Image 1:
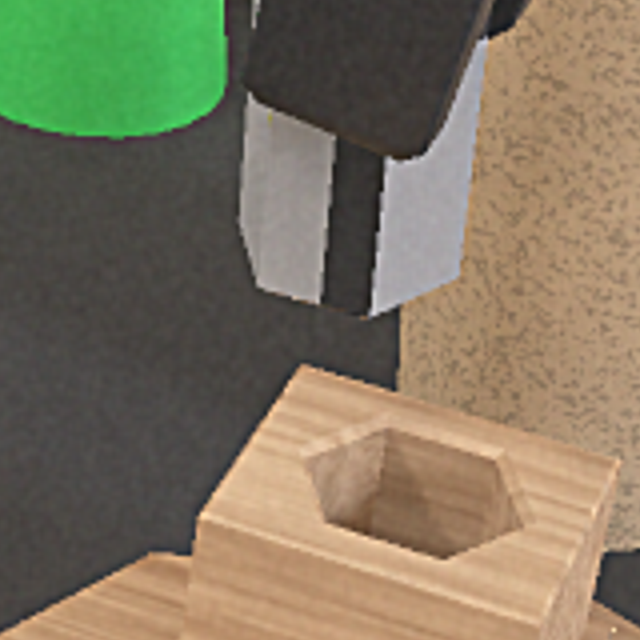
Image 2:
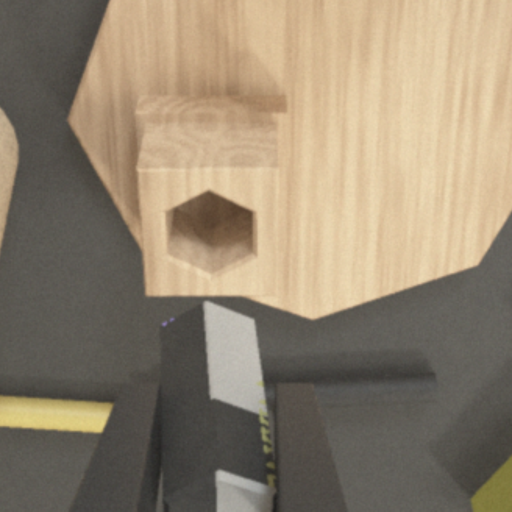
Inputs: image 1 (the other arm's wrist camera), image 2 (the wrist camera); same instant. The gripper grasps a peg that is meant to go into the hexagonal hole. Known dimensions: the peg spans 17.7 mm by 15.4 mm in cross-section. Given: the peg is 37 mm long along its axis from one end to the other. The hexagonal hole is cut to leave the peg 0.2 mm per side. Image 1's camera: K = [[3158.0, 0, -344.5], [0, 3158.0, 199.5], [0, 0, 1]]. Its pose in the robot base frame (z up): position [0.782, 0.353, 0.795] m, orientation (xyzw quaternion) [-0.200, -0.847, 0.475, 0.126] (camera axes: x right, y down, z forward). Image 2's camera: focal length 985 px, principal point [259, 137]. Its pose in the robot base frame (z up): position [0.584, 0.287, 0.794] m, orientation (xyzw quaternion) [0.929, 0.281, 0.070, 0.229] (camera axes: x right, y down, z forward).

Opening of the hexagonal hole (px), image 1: [414, 484]
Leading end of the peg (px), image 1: [346, 257]
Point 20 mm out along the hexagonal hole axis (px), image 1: [452, 274]
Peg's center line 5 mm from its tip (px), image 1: [351, 205]
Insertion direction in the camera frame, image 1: [-0.02, 0.86, 0.52]
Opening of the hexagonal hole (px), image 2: [209, 235]
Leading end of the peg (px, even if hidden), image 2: [207, 339]
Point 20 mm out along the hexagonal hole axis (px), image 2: [204, 303]
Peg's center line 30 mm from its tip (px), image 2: [218, 482]
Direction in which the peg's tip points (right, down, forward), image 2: [-0.10, -0.49, 0.87]
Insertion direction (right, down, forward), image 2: [0.00, -0.47, 0.89]
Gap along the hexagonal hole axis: 19.0 mm
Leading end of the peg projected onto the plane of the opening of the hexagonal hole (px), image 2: [212, 272]
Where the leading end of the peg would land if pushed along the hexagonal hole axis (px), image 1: [314, 456]
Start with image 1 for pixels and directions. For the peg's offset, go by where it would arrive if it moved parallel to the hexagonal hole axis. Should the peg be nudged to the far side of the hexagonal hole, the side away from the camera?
No
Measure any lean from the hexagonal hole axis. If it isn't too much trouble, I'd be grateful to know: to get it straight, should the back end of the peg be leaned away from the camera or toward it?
Away
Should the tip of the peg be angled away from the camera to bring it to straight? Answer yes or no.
no
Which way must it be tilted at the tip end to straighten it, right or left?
left
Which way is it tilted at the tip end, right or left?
right
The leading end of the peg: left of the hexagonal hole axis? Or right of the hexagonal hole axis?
Left
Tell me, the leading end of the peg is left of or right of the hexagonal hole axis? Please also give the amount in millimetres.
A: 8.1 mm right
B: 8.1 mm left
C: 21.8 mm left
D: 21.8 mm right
B
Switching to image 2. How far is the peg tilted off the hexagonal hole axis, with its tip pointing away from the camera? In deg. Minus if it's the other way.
-1.1
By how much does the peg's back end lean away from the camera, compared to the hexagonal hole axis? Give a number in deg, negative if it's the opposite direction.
1.1
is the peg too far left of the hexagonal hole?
no
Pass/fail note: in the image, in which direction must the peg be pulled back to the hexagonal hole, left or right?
Left
